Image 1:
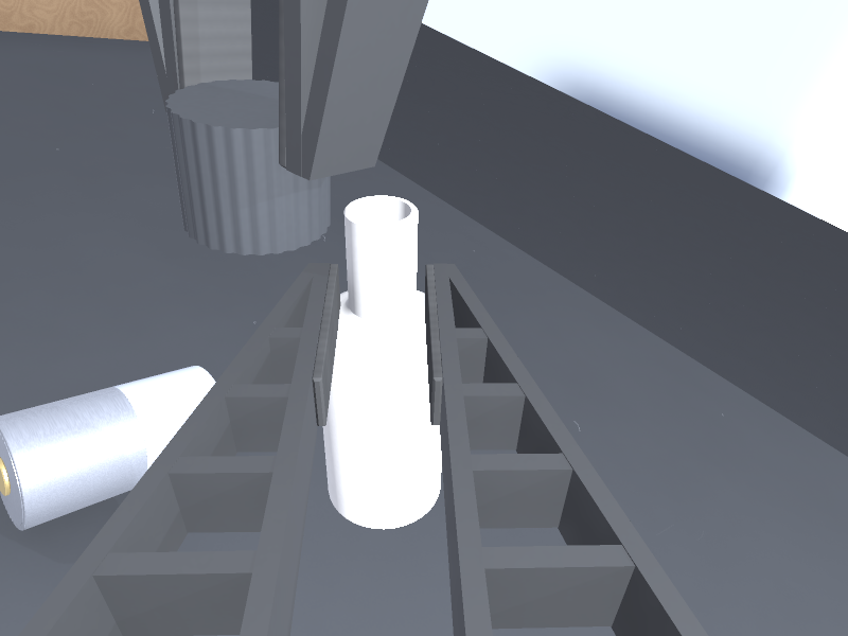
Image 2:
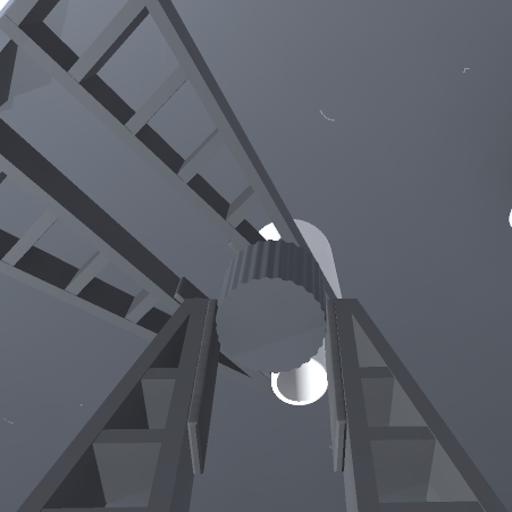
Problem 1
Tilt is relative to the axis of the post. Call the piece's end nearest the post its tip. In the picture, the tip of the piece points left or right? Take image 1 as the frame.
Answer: left
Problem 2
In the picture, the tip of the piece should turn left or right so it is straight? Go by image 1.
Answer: right
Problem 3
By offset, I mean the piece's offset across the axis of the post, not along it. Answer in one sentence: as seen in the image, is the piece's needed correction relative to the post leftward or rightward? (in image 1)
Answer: Its needed correction is rightward.
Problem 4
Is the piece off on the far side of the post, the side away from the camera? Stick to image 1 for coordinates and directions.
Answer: No
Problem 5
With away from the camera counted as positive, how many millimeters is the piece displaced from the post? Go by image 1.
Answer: -20.3 mm
